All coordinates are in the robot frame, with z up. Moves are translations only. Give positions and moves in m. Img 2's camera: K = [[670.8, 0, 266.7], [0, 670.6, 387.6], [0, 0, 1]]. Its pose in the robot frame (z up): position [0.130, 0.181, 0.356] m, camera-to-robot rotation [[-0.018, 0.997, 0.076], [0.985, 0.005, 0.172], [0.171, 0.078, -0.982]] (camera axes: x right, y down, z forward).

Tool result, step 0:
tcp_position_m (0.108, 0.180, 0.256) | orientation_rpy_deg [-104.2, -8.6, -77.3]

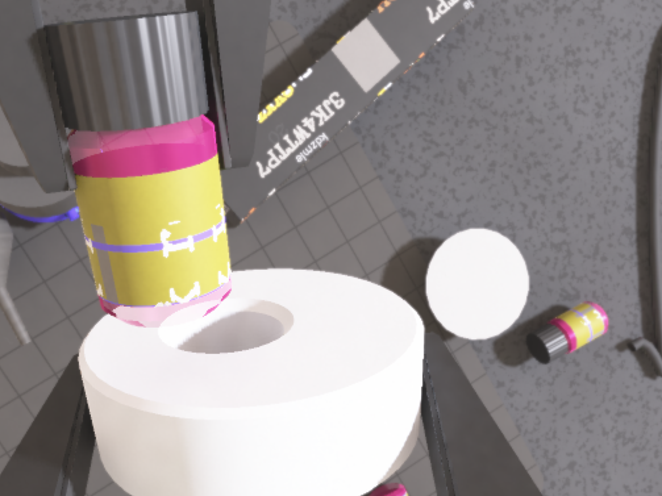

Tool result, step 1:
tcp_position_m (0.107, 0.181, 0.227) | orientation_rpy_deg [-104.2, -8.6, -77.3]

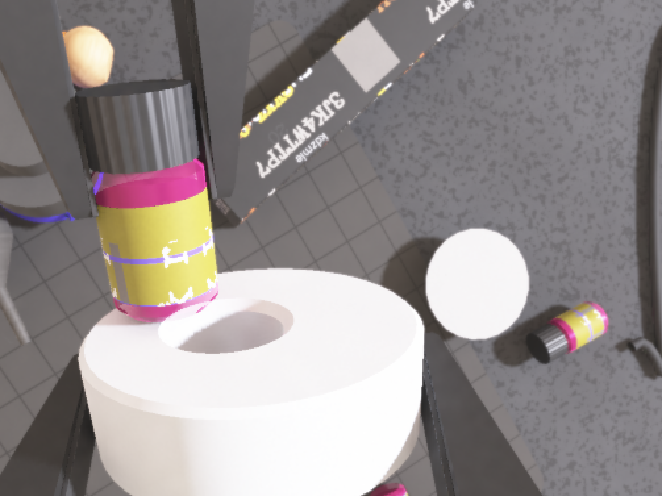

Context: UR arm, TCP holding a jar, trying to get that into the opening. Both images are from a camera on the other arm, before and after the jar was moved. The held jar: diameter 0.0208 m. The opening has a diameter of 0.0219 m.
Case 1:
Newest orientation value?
[-104.2, -8.6, -77.3]
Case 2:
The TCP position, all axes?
(0.107, 0.181, 0.227)
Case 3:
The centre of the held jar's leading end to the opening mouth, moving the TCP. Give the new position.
(0.111, 0.192, 0.236)
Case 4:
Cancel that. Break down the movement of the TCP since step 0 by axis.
(-0.001, 0.001, -0.029)
